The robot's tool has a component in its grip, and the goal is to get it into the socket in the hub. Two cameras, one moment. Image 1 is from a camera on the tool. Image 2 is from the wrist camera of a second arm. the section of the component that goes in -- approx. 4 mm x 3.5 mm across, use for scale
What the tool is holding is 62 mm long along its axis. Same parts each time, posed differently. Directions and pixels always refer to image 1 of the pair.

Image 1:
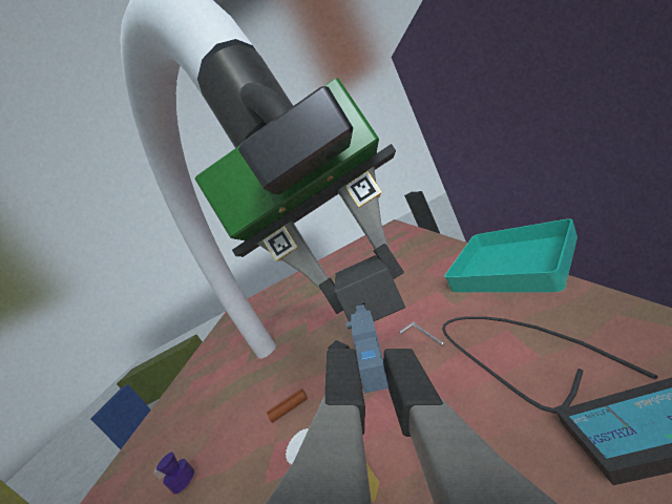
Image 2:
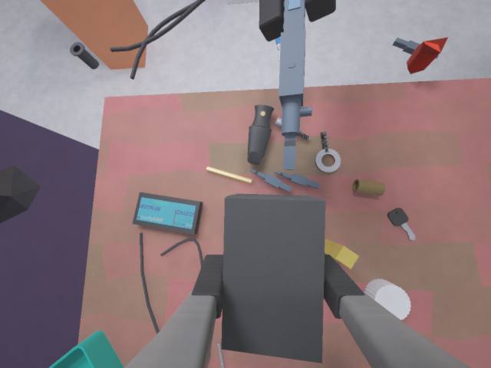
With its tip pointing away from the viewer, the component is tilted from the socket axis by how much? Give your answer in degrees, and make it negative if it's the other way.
+2
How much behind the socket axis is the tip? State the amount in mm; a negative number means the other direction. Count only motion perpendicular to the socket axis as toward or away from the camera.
-3.4

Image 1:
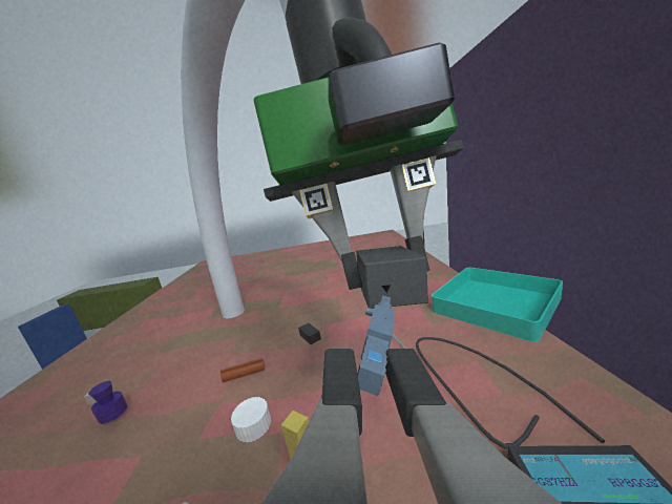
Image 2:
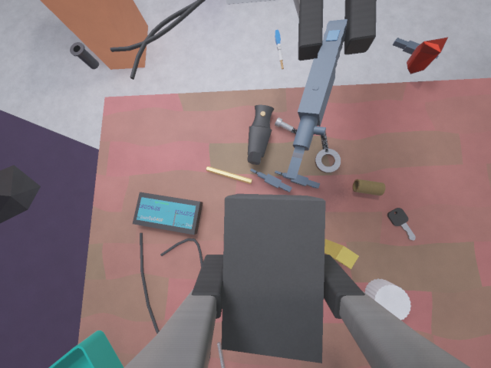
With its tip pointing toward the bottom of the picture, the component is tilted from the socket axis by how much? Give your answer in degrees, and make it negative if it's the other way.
-3
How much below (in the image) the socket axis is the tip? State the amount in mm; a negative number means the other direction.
+3.3
